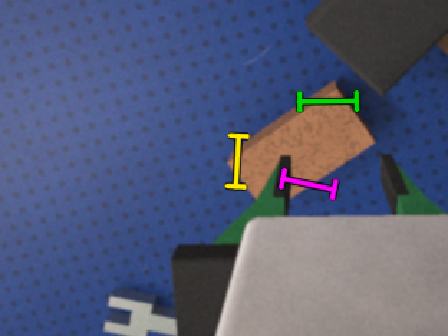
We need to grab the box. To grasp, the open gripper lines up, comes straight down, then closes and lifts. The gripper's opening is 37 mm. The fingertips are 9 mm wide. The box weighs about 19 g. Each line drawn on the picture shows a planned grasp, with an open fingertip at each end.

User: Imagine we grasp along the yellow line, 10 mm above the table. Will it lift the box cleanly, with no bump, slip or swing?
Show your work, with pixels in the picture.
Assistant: Open fingertips: (235, 186) and (238, 135)
Way in: clear.
The fingers overlap it by 11 mm from their tips.
They meet a corner or a slope.
That's too steep for friction to hold.
Answer: No.
